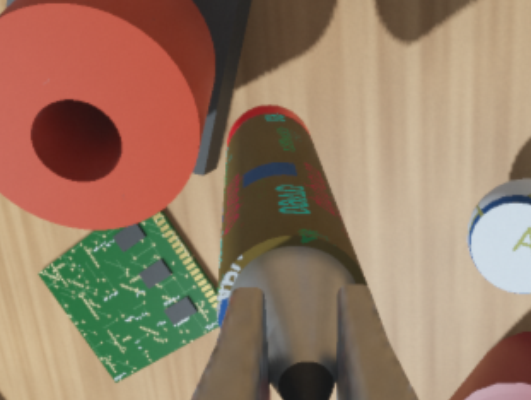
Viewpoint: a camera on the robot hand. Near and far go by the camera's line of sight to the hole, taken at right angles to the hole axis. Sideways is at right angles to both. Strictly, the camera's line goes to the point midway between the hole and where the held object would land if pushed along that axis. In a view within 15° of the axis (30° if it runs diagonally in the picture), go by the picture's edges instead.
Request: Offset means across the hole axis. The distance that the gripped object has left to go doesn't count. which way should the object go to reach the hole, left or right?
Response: left

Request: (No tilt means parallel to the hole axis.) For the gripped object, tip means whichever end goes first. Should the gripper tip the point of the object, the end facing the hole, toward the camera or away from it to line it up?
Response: Toward the camera

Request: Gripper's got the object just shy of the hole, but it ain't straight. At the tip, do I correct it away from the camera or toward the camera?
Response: Toward

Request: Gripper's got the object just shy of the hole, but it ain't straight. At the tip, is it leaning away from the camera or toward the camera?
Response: Away
